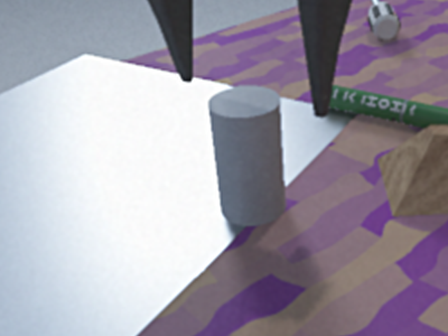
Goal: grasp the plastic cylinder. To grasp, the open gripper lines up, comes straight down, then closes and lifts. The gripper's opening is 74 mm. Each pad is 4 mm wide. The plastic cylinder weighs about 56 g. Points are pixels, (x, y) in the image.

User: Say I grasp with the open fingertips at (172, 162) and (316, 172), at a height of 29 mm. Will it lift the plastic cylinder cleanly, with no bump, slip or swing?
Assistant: Yes.
